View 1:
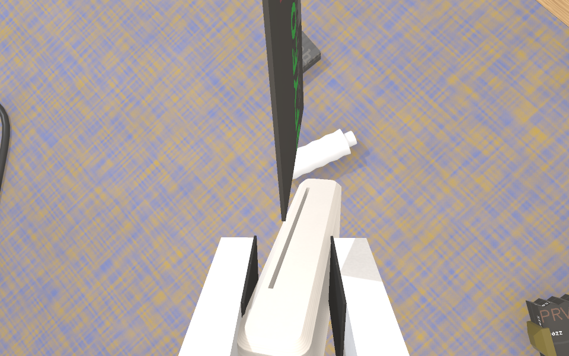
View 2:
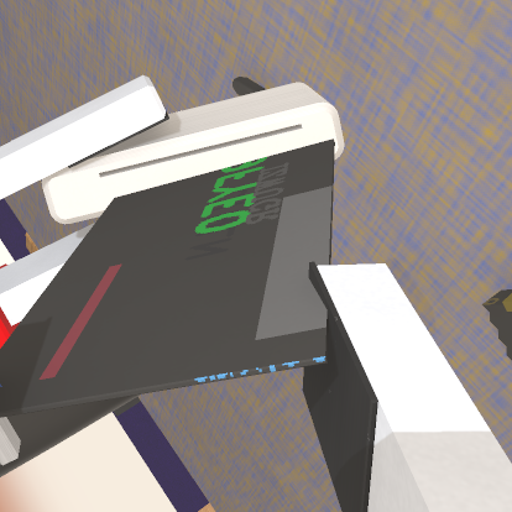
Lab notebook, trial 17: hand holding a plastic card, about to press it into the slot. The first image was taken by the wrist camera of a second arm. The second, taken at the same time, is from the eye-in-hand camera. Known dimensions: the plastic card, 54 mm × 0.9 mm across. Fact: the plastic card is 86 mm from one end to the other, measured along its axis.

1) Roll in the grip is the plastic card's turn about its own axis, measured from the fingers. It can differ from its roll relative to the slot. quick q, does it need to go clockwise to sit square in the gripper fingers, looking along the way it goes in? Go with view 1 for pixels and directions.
yes
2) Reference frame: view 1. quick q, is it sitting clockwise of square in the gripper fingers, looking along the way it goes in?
no
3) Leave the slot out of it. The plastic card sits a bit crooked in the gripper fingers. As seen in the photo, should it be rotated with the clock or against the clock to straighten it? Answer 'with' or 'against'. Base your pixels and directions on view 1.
with
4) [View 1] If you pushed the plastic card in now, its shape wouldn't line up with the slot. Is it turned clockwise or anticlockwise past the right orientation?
It's turned anticlockwise past it.
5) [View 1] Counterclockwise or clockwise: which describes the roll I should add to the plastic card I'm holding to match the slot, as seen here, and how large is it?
Clockwise, 6°.
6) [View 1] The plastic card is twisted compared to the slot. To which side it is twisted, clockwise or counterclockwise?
Counterclockwise
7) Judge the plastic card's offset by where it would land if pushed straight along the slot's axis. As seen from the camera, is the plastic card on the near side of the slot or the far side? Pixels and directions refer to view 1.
far
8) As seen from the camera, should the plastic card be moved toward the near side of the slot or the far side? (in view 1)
near
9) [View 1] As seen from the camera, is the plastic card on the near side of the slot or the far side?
far
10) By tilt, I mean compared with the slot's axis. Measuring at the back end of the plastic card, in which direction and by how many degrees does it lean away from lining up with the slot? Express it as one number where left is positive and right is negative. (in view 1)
+2°
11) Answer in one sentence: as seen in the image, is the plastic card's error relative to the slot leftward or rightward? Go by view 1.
Its error is rightward.
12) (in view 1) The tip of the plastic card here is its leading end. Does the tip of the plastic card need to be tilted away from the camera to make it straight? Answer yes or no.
no
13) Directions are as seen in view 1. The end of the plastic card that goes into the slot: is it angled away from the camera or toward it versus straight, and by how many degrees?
Away from the camera, 14°
